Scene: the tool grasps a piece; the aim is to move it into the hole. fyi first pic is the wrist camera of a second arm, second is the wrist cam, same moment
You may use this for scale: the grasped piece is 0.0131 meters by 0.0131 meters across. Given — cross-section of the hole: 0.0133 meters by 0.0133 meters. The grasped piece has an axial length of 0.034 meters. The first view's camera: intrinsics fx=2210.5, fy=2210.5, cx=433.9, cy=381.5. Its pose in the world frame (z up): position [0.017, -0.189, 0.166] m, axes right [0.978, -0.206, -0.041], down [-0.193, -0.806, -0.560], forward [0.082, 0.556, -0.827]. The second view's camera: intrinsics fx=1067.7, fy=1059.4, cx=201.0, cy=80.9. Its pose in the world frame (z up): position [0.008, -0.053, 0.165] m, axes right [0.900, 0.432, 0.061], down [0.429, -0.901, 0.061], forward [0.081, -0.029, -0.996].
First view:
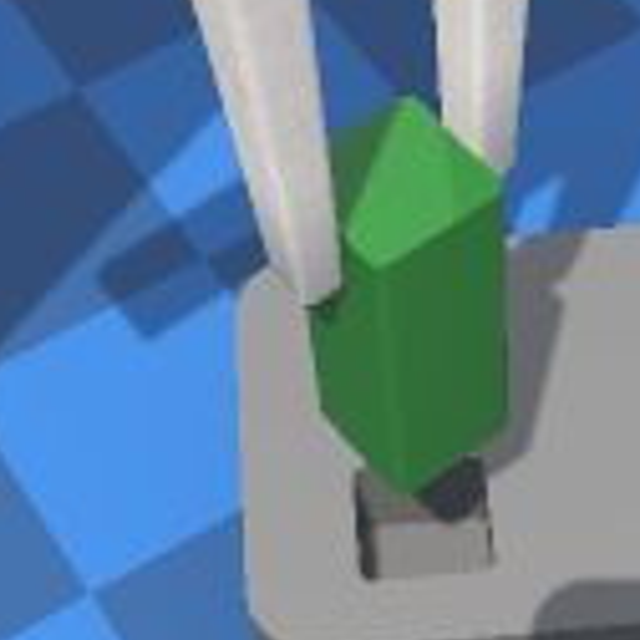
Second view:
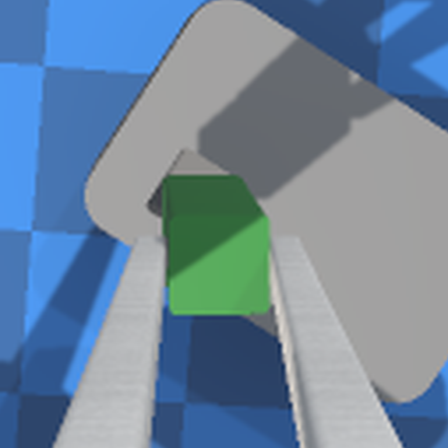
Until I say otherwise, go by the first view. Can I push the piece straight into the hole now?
No. Twist the piece 33° clockwise, as seen from its rear end. Then slide it straight in.
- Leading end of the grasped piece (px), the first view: x=414, y=415
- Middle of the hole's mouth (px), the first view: x=422, y=517
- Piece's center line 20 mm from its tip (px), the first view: x=403, y=286
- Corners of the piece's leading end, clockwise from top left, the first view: x=315, y=406, x=427, y=334, x=513, y=423, x=400, y=500
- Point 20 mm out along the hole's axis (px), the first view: x=412, y=406
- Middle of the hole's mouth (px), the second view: x=195, y=196
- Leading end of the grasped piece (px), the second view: x=202, y=215
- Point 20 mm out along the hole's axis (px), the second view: x=202, y=217
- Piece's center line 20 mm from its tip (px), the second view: x=211, y=241
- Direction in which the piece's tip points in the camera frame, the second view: [-0.06, -0.06, 1.00]
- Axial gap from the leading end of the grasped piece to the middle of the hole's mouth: 18.4 mm
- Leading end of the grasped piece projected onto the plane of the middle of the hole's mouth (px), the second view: x=196, y=196
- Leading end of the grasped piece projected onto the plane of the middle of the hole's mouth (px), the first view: x=423, y=517
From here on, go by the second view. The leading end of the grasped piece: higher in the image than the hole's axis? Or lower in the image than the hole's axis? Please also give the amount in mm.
0.0 mm
